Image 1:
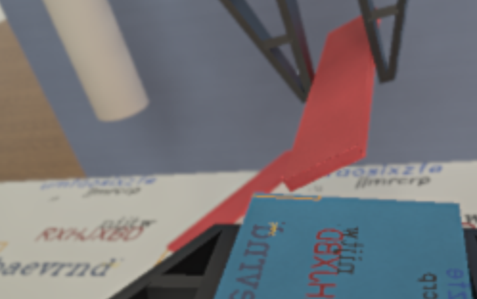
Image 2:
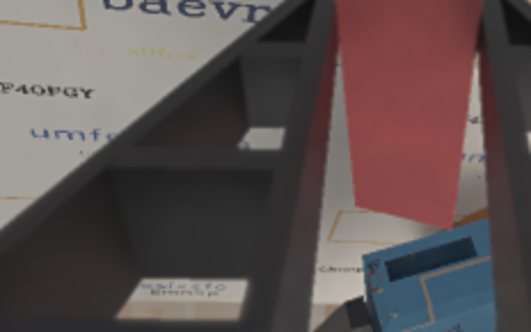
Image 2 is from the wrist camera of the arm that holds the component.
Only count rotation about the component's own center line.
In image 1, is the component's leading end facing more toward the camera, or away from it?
toward
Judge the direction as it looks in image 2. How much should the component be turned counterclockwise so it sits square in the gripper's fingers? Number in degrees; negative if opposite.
+14
